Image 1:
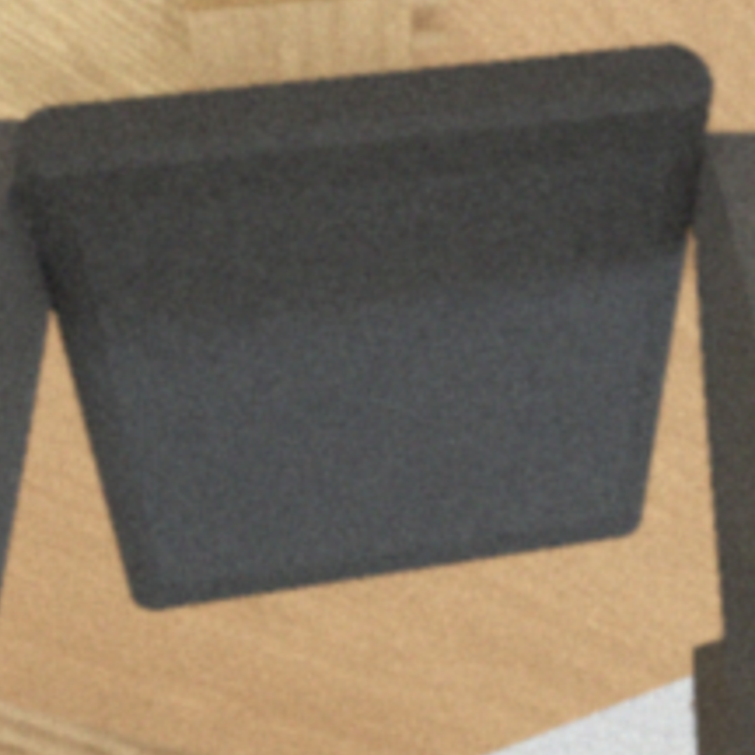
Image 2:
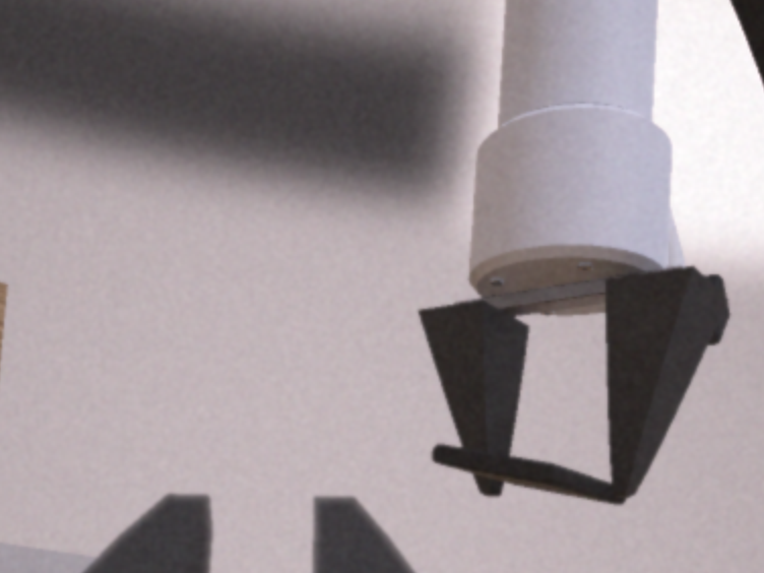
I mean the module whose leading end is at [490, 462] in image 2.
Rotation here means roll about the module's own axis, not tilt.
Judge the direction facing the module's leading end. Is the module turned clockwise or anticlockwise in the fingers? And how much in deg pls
Clockwise, 10°
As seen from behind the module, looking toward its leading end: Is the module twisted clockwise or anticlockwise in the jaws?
Anticlockwise
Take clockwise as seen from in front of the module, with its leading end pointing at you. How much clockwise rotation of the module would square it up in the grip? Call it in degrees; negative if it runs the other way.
-10
